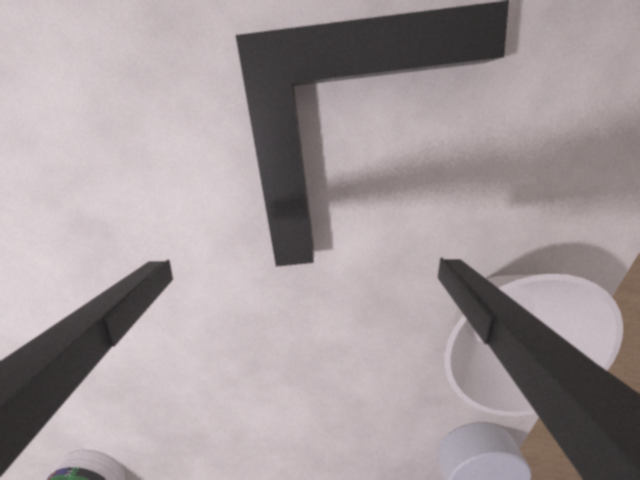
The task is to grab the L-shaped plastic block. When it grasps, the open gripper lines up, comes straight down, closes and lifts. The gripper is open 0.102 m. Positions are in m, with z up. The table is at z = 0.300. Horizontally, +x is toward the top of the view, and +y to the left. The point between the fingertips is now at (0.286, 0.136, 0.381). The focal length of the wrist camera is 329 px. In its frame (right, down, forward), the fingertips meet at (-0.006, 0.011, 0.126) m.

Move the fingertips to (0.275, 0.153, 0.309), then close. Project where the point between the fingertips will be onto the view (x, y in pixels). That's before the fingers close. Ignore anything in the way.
(281, 231)

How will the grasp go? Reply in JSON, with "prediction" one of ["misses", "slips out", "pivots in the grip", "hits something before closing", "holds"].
{"prediction": "holds"}
